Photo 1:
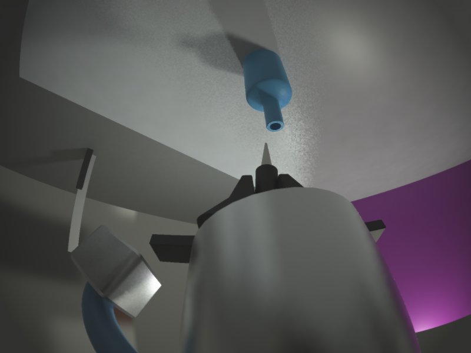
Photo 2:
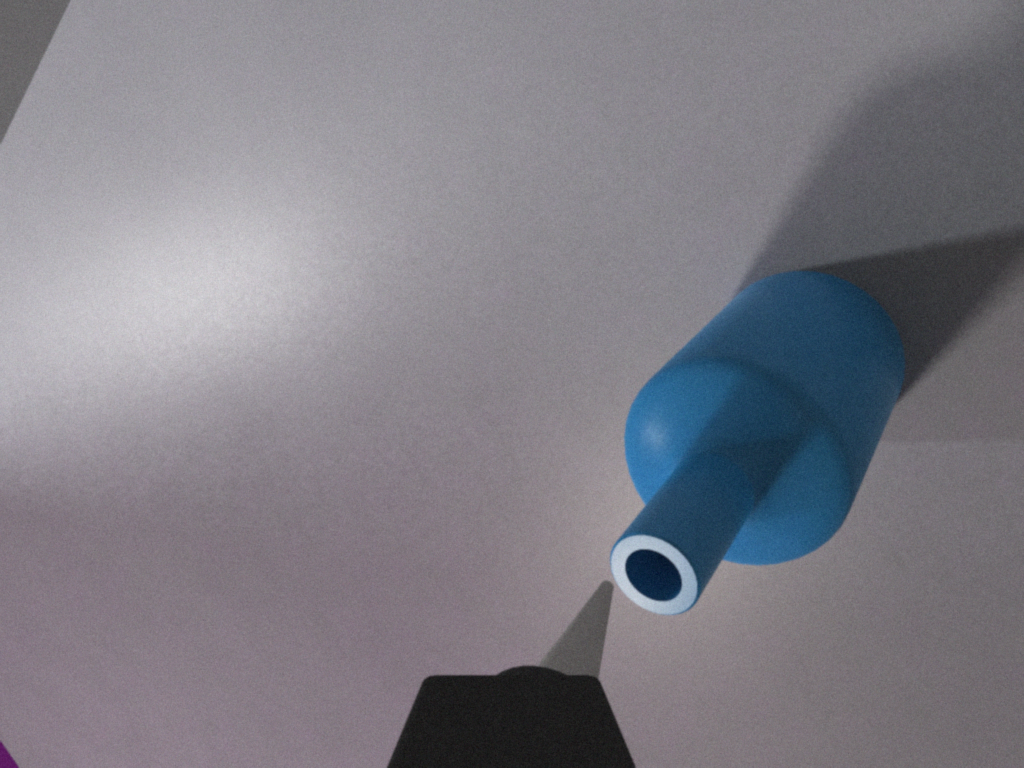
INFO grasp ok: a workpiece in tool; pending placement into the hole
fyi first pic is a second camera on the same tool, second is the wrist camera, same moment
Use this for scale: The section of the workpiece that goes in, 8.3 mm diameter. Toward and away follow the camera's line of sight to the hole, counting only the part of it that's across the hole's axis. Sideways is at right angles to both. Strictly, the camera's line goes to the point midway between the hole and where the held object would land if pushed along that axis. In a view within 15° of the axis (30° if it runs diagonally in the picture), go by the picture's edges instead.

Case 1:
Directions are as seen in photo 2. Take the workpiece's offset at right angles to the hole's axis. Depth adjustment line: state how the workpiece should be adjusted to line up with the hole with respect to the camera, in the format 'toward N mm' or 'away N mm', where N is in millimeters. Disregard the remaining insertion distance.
away 8.1 mm

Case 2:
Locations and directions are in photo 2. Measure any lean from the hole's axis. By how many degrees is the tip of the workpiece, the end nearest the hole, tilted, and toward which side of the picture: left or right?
8° to the left

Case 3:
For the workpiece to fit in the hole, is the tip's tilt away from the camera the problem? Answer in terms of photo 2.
Yes

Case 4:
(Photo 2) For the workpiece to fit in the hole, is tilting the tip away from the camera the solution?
No

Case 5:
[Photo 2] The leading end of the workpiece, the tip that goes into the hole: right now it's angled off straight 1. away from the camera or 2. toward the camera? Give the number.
1
